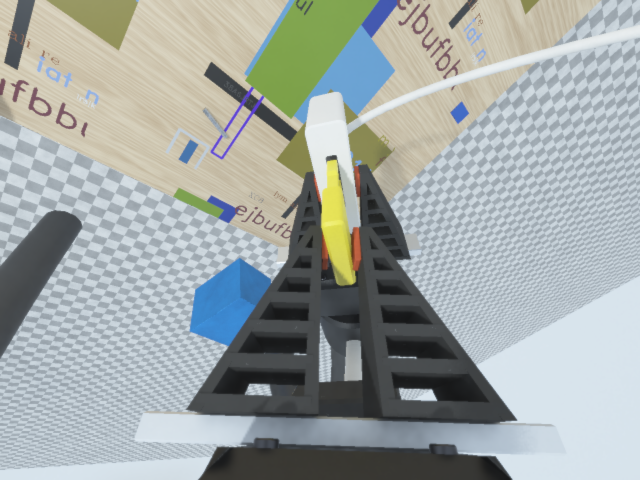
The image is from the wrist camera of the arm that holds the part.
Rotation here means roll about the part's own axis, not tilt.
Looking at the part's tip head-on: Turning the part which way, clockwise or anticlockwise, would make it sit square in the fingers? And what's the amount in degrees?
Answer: Anticlockwise, 13°
